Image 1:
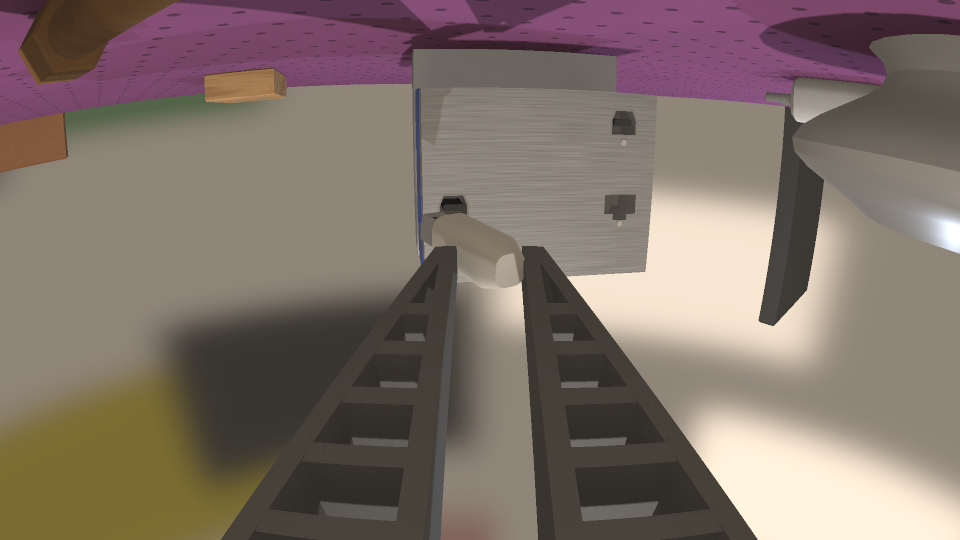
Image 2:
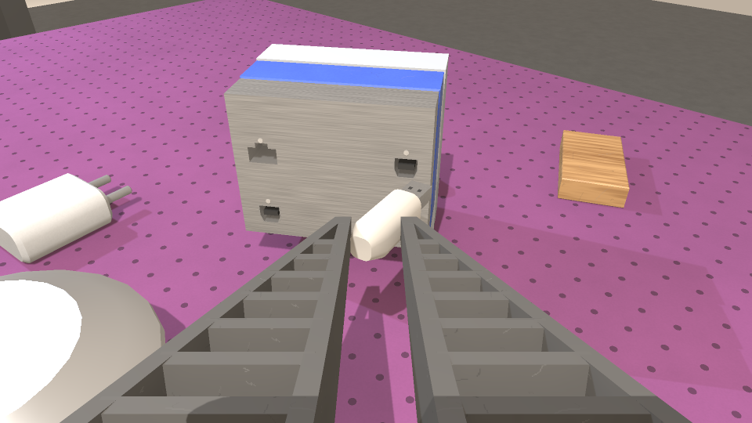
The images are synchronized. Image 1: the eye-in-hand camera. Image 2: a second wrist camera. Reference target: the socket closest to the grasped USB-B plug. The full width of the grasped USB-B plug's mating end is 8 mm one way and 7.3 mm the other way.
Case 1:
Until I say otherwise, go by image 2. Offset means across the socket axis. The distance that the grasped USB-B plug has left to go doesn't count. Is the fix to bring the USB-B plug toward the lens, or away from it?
Away from the lens, 2.3 mm.

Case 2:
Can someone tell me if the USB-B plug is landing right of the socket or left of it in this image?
It's landing right of it.

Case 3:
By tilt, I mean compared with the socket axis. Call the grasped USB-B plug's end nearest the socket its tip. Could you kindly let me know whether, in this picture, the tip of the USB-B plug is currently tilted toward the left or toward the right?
The tip is tilted toward the right.

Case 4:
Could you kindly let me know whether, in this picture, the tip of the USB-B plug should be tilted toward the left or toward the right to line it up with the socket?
The tip should be tilted toward the left.
